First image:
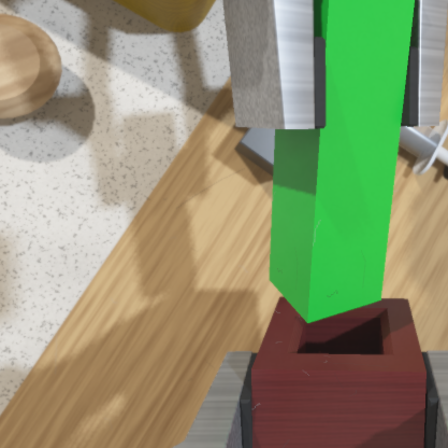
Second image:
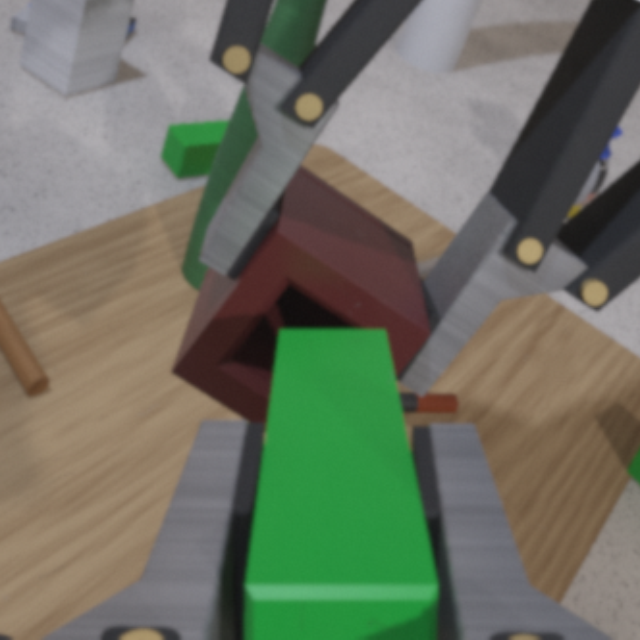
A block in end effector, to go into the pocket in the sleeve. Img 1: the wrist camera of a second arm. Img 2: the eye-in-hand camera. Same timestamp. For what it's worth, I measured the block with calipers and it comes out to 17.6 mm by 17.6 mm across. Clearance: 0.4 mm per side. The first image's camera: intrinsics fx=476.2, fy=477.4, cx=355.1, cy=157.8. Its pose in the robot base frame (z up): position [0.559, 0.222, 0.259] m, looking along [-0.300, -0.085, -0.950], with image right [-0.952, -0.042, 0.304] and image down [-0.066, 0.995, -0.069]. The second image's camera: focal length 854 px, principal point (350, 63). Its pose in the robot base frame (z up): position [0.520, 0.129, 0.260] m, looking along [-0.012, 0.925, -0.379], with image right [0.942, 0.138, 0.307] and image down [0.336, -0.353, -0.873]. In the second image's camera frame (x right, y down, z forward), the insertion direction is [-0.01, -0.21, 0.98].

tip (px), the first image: (323, 293)
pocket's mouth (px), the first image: (341, 328)
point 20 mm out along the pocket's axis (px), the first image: (342, 242)
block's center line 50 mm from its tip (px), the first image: (341, 55)
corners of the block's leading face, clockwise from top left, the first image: (273, 284), (335, 268), (375, 302), (308, 323)
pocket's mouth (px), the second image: (300, 353)
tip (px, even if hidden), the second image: (331, 379)
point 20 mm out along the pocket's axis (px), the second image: (293, 422)
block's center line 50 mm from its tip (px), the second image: (337, 571)
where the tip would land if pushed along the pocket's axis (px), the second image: (332, 346)
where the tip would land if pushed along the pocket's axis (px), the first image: (323, 338)
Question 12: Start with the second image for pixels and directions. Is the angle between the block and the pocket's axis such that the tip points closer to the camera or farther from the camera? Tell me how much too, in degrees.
farther, 9 degrees
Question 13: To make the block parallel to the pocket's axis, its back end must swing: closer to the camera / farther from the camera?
farther
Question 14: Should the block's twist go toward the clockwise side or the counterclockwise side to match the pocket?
clockwise
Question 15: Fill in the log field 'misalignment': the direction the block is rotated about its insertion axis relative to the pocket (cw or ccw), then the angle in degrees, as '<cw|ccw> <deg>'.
ccw 35
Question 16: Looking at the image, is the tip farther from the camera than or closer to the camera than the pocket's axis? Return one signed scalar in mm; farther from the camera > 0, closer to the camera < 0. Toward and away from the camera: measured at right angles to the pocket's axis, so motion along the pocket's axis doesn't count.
-1.8
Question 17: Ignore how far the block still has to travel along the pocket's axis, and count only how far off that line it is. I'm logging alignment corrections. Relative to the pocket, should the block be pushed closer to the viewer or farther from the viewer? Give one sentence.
It should be pushed farther from the viewer.
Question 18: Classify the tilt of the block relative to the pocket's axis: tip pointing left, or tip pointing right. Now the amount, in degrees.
left, 1 degree
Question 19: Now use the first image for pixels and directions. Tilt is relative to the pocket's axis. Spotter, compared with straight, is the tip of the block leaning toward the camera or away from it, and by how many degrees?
Away from the camera, 8°
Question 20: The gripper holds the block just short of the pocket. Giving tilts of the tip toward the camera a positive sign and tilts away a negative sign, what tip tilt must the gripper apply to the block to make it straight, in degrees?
+8°
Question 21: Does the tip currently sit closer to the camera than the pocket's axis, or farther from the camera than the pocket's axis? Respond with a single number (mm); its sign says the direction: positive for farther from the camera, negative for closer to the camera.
-4.4
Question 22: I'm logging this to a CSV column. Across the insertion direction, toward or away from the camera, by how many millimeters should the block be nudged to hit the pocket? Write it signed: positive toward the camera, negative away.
-4.4
